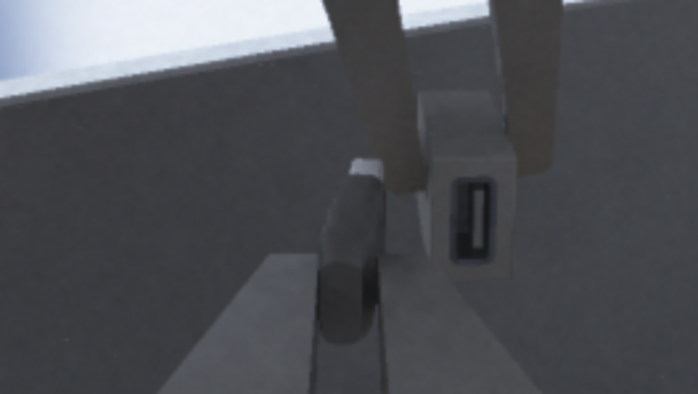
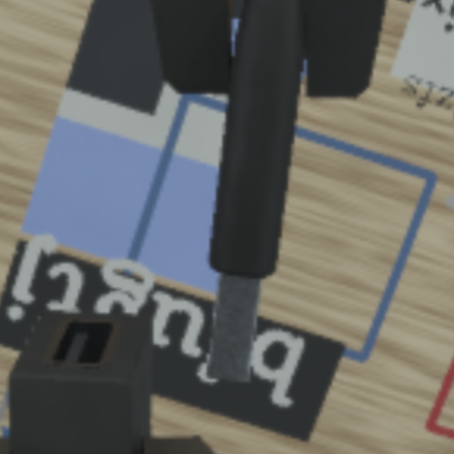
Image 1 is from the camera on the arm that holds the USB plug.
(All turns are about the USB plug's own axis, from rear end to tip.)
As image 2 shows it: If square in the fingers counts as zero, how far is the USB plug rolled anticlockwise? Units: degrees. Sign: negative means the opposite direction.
0
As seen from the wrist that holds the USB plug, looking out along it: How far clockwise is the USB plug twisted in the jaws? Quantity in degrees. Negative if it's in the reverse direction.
0
